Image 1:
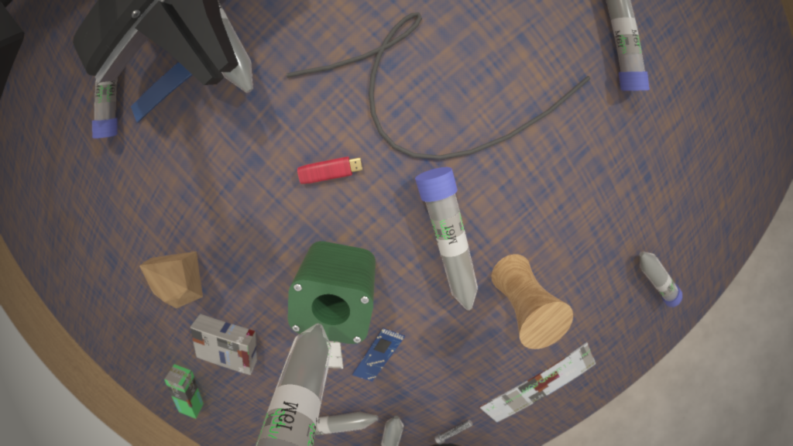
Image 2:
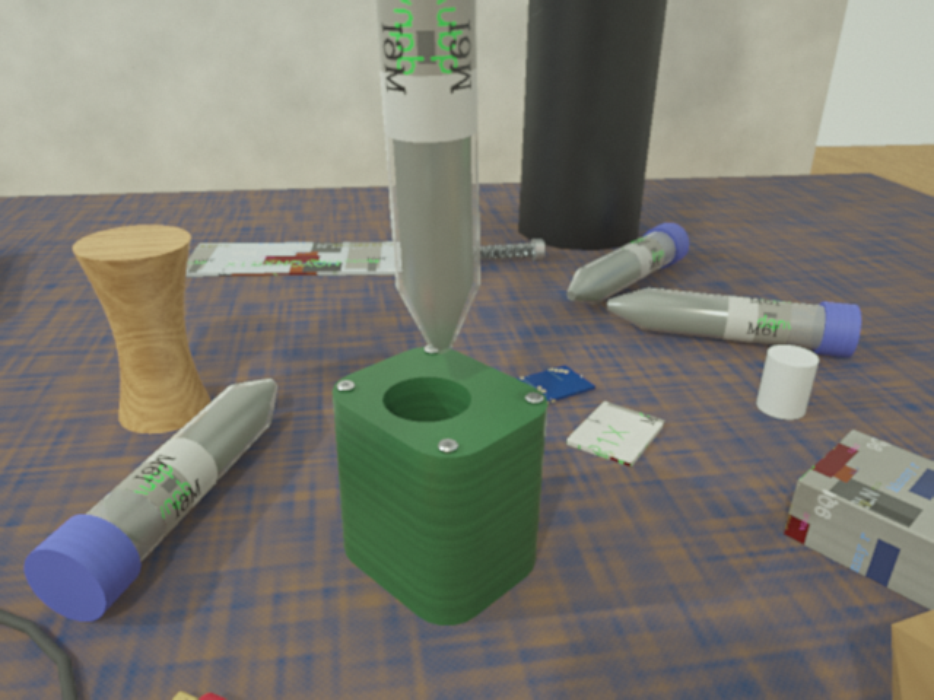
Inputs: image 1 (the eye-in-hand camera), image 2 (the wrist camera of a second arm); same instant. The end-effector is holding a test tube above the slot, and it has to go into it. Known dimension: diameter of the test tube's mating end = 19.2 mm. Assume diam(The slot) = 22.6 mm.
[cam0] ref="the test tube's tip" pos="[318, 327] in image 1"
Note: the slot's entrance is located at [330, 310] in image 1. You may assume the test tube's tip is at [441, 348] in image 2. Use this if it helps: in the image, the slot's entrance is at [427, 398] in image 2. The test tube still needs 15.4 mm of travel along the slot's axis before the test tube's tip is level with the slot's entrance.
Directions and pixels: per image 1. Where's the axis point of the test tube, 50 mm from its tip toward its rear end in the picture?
[298, 396]
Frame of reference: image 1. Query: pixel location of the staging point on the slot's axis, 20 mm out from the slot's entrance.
[325, 332]
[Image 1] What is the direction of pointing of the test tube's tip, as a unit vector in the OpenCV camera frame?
[-0.03, -0.30, 0.95]
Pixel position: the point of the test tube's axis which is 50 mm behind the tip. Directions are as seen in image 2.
[431, 140]
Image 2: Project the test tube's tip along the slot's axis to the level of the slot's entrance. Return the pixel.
[441, 403]
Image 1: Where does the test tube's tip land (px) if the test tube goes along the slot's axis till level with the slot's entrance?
[323, 310]
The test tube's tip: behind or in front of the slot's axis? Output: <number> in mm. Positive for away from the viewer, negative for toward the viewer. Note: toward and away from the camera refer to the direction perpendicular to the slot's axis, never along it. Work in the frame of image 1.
1.4
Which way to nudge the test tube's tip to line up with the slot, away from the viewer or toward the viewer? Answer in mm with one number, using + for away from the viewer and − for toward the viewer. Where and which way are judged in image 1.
-1.4
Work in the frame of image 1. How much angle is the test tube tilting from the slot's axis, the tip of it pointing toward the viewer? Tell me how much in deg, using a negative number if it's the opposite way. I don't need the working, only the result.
-4
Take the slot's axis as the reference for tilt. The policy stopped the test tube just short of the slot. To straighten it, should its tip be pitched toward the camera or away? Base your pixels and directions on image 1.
Its tip should be pitched toward the camera.
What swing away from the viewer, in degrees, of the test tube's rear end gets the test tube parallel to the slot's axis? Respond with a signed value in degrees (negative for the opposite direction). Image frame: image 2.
3
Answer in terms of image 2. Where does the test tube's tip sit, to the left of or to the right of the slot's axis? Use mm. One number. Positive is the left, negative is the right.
-3.5
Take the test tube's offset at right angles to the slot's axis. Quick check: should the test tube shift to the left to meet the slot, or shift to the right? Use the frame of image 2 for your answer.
It should shift to the left.
